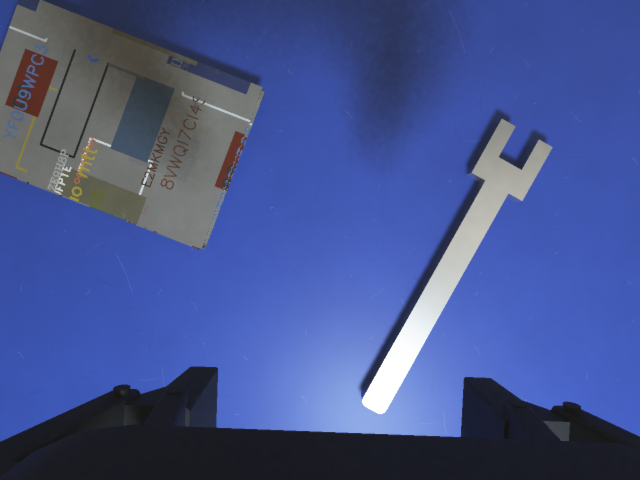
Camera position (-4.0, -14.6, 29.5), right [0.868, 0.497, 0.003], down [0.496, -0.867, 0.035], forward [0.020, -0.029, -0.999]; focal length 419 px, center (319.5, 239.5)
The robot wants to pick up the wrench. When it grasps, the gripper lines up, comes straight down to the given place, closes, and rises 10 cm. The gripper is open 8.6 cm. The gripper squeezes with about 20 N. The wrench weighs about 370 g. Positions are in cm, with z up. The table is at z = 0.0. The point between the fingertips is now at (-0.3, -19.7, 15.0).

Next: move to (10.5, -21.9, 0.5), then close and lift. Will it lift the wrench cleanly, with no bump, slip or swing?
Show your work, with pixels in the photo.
Open fingertips: (385, 415) and (507, 419)
Their height above the table: 0.5 cm
Way in: a finger hits the wrench at (387, 407).
Answer: No

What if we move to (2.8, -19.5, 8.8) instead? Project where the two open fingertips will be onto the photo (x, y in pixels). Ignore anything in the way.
(303, 375) and (474, 382)

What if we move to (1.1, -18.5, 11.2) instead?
(278, 356) and (473, 363)
